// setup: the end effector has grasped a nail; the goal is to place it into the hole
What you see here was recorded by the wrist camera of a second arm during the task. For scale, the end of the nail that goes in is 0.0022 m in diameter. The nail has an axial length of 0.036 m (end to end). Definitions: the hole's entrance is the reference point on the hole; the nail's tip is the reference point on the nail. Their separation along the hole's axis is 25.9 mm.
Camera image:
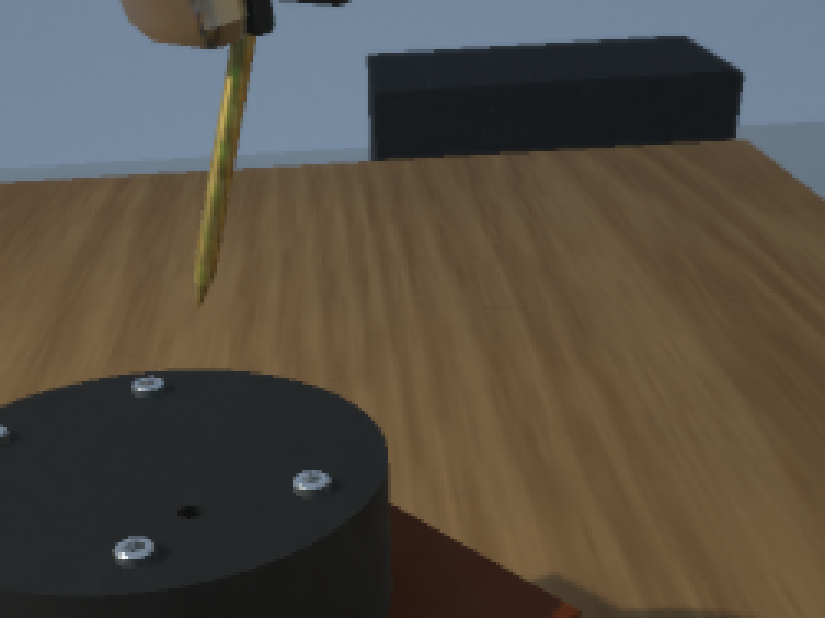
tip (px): [198, 306]
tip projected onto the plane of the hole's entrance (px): [228, 540]
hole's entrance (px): [191, 512]
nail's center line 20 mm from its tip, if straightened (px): [168, 74]
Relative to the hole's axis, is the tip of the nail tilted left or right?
left
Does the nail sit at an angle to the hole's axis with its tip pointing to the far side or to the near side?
near side
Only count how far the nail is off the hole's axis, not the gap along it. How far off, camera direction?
8 mm too close to the camera.
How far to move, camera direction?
8 mm away from the camera.
